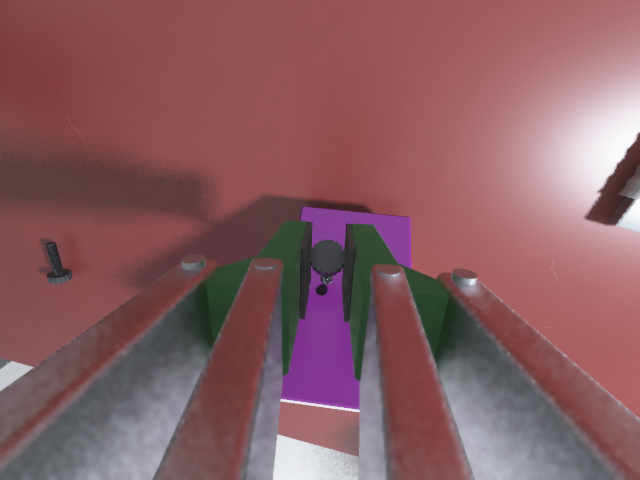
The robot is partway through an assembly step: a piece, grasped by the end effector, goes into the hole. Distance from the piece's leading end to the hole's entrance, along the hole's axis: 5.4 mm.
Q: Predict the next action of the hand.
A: Shift the piece 1.9 mm left and 3.0 mm closer to the camera. Then slide it straight in.

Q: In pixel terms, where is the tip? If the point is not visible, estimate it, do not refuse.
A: (326, 278)

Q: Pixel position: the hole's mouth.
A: (321, 289)

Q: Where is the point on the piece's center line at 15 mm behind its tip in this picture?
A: (327, 266)

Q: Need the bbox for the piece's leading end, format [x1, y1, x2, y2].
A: [320, 273, 332, 284]

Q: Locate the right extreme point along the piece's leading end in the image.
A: (332, 278)

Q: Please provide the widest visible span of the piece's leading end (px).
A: 12

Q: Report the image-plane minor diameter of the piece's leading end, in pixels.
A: 11

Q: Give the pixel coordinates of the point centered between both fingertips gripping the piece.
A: (327, 253)

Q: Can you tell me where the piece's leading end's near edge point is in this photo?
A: (326, 284)

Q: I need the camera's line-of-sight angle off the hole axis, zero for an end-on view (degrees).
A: 15

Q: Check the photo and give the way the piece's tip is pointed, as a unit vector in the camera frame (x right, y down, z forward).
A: [0.01, 0.42, 0.91]

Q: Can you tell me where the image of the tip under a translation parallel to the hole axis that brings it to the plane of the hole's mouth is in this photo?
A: (326, 282)

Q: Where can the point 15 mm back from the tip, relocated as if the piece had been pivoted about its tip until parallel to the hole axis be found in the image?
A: (327, 266)

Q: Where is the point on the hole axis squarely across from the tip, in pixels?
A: (321, 285)
